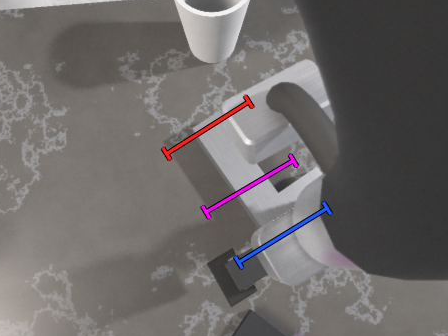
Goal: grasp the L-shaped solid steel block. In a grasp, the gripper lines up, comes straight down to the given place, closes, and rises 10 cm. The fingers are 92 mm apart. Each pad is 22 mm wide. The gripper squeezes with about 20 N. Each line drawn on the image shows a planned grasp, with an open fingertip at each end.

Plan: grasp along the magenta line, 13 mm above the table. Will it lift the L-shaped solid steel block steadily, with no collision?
Yes.
